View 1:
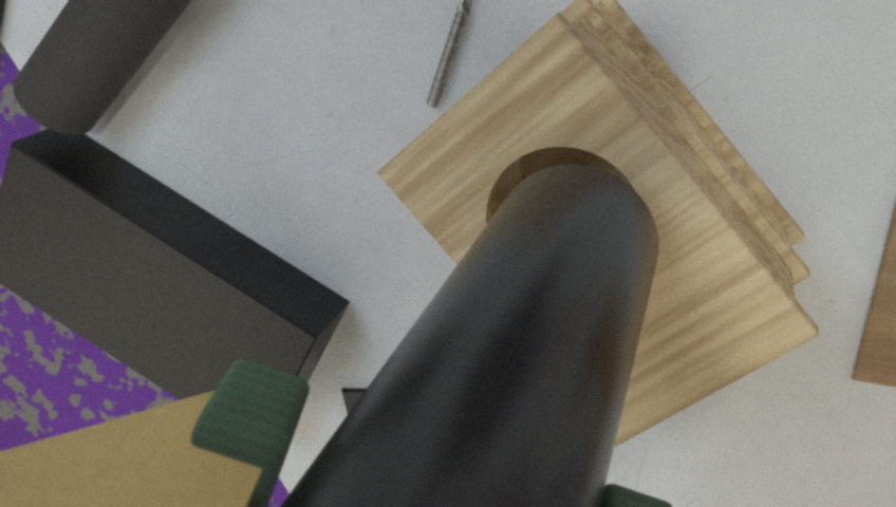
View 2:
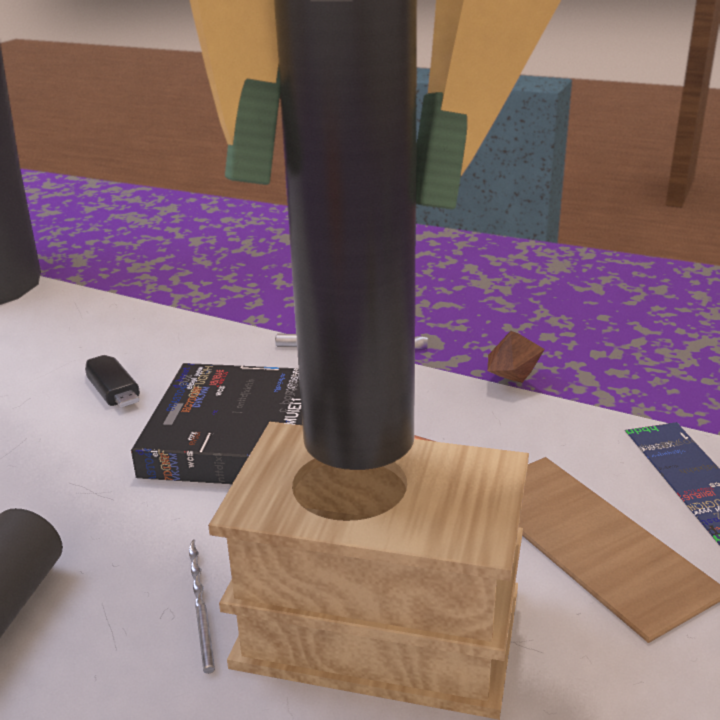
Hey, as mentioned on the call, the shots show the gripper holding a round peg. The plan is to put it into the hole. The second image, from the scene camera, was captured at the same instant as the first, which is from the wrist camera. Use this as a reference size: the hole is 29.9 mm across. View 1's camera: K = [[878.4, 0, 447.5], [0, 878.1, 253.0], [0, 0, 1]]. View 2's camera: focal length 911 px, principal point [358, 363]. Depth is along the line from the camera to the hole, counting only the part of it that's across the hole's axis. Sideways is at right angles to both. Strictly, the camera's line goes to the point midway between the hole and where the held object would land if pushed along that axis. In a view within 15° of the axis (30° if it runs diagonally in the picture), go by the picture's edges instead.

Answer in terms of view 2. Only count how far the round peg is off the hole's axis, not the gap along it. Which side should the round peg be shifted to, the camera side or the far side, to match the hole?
The camera side, 3.5 mm.

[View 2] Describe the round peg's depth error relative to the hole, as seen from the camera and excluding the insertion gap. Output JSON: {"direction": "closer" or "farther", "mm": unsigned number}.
{"direction": "farther", "mm": 3.5}

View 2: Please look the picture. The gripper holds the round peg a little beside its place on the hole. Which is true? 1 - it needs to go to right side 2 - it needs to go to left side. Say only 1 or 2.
2

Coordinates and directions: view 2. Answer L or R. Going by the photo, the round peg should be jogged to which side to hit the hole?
L

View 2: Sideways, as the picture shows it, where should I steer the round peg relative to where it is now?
Further left
